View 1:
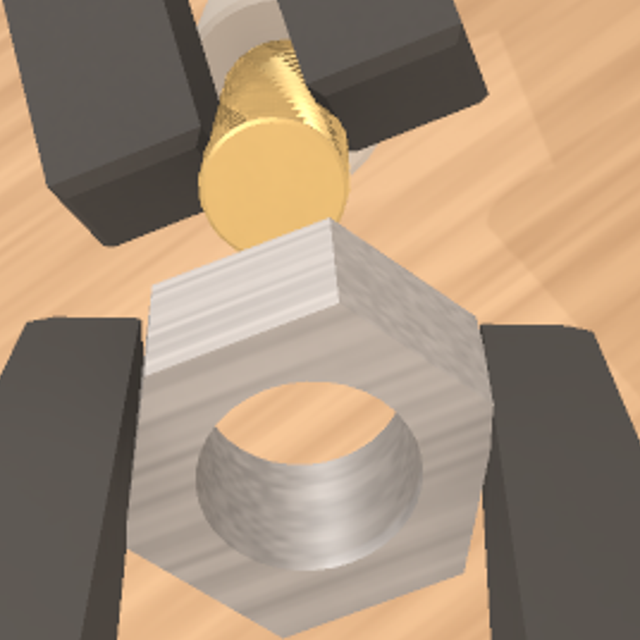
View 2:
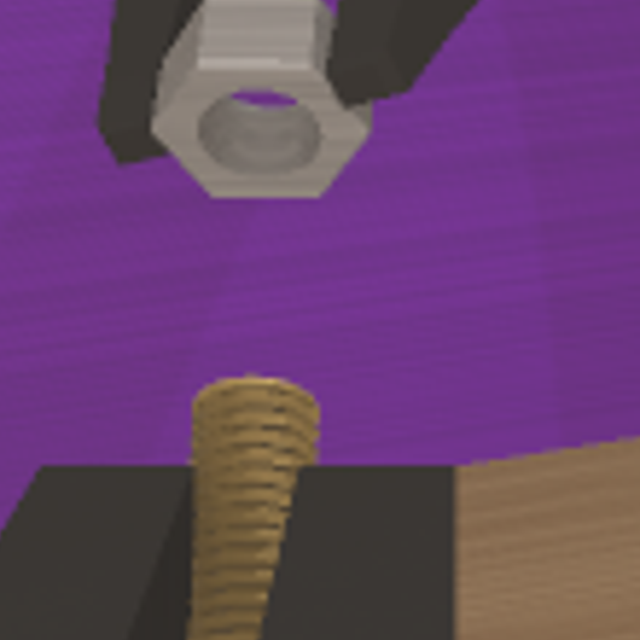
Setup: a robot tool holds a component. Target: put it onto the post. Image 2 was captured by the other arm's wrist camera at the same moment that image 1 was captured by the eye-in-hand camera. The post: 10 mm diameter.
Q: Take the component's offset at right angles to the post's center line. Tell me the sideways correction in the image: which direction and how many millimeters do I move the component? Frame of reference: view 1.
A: Left, 2.4 mm
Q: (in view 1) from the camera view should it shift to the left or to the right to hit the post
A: to the left
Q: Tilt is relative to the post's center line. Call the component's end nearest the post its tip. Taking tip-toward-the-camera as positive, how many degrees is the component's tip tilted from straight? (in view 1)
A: 11 degrees
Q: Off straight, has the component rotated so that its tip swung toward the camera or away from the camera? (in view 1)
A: Toward the camera
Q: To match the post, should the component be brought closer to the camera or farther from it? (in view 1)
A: Closer
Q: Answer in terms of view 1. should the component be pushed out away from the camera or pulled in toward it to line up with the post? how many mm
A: pulled in toward the camera, 2.2 mm
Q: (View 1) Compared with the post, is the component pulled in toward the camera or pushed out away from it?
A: Pushed out
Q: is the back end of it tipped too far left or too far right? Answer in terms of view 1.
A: right
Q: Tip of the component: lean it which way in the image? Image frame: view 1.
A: Right
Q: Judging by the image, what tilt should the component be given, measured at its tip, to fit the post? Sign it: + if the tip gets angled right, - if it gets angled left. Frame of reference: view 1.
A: 3°
